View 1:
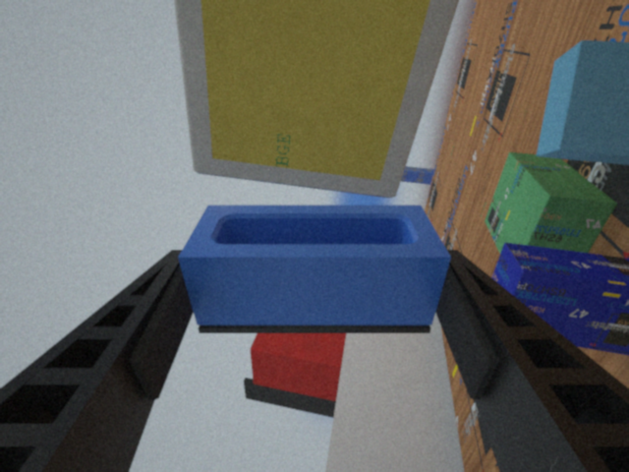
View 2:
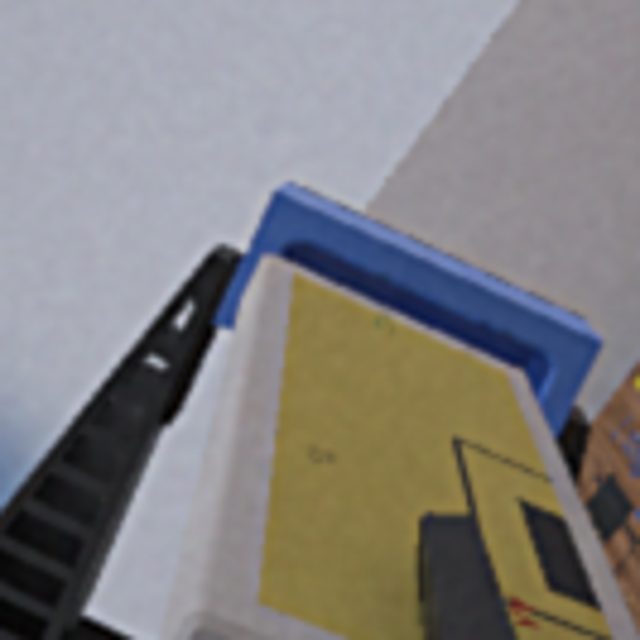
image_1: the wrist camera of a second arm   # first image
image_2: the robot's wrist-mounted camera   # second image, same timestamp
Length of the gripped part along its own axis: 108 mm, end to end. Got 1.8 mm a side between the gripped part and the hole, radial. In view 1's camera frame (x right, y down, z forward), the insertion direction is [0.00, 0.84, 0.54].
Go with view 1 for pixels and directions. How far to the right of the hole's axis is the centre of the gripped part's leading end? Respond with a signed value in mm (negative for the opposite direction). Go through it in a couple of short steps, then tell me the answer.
Tip at [297, 177], hole at [314, 227]
Gap along the axis ≈ 14.9 mm
Pushed straight in, it lands at [298, 227]
Its miss has a component of 15.9 px left
Scale that way ≈ 3.58 px/mm
Offset = 15.9 / 3.58 = 4.4 mm
Answer: -4.4

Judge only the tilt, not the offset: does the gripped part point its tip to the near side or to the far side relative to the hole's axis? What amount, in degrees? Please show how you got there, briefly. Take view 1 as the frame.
If it were straight, the gripped part would be seen about 67° from end-on
It's seen about 61° from end-on
Its back end leans 67 - 61 = 6° to the near side, so its tip points to the far side
Answer: far side, 6°

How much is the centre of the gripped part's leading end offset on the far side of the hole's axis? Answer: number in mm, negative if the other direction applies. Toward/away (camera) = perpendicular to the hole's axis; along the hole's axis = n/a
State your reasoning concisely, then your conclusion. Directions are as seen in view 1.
Tip at [297, 177], hole at [314, 227]
Gap along the axis ≈ 14.9 mm
Pushed straight in, it lands at [298, 227]
Its miss has a component of 0.3 px to the far side
Scale that way ≈ 1.87 px/mm
Offset = 0.3 / 1.87 = 0.2 mm
Answer: 0.2

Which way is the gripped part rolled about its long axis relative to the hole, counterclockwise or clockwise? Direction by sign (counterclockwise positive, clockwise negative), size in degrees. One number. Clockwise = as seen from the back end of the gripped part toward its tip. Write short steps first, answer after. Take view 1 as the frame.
Across its tip, its midline runs from [202, 165] to [389, 189]
Matched to the hole, that would run from [201, 166] to [388, 188]
So it's rolled about 2° clockwise
Answer: -2

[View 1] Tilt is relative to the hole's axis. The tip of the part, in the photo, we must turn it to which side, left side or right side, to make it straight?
right
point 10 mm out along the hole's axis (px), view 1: [314, 195]
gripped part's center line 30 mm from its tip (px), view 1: [310, 44]
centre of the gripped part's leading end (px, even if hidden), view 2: [385, 339]
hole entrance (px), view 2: [409, 333]
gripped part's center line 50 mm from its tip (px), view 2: [403, 467]
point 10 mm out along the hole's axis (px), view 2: [409, 344]
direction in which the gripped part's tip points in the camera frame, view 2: [0.01, -0.25, 0.97]
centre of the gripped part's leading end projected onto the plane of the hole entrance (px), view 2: [387, 323]

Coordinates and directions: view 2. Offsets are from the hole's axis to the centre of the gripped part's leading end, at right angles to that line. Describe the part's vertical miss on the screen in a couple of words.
Too far up

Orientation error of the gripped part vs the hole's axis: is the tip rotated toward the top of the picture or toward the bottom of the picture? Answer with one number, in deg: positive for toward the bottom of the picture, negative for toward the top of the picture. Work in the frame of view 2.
-8

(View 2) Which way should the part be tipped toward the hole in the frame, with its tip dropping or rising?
dropping

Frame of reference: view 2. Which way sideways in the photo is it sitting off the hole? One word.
left

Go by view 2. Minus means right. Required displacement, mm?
-4.0 mm
